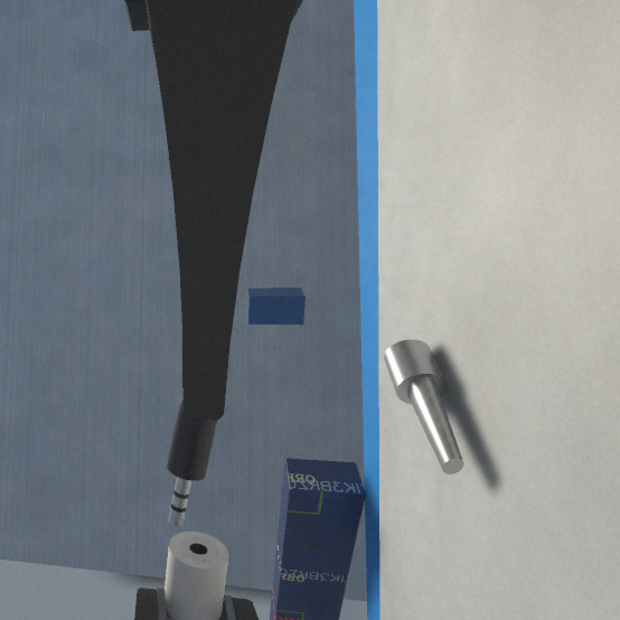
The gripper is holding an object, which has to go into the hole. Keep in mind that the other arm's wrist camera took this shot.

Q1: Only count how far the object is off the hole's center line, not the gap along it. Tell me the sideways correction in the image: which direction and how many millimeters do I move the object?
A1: Right, 6.0 mm
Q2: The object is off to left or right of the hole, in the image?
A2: Left
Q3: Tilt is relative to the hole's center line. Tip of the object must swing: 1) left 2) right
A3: 2
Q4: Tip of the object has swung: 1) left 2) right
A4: 1
